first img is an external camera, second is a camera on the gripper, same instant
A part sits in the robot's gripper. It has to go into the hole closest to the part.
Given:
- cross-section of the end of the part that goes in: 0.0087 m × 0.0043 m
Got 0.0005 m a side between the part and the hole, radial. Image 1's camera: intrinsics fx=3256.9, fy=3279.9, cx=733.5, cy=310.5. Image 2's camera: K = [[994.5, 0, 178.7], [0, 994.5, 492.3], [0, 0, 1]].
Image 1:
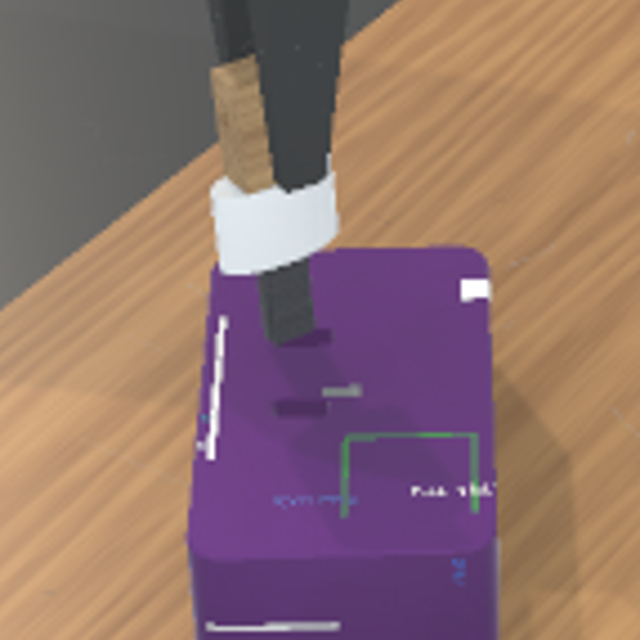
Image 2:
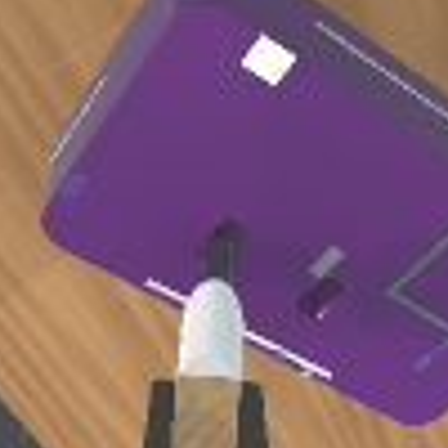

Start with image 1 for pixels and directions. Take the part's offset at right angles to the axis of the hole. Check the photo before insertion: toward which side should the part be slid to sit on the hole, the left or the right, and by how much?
The right, 2.5 mm

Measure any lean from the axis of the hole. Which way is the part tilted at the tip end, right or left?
Right

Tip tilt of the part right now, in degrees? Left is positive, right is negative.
-3°

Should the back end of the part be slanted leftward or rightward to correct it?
It should be slanted rightward.

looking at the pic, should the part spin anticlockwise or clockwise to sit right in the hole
clockwise
